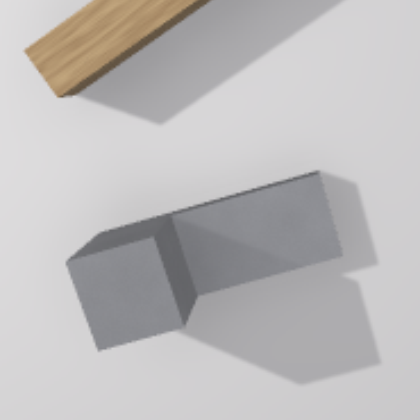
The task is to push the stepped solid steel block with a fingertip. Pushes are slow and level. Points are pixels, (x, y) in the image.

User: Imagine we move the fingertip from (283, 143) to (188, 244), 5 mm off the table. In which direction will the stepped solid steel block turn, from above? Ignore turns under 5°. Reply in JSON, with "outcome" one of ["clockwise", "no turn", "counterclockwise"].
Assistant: {"outcome": "clockwise"}
